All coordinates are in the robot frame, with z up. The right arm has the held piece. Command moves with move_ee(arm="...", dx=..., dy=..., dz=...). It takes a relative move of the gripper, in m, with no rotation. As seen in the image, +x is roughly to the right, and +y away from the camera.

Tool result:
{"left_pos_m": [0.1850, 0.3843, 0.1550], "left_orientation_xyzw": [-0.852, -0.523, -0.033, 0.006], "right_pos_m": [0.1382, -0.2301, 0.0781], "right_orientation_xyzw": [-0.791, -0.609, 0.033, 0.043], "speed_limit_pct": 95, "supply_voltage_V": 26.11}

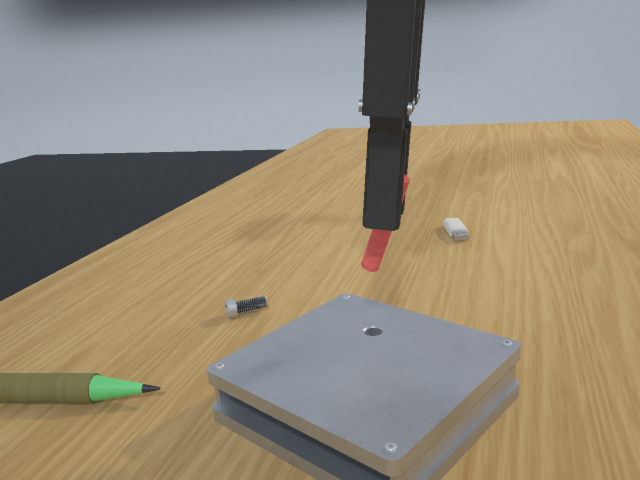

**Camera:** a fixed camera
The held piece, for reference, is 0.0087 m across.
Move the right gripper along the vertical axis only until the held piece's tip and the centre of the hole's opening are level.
move_ee(arm="right", dx=0.0000, dy=0.0000, dz=-0.0339)
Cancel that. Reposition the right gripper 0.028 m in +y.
move_ee(arm="right", dx=0.0000, dy=0.0280, dz=0.0000)
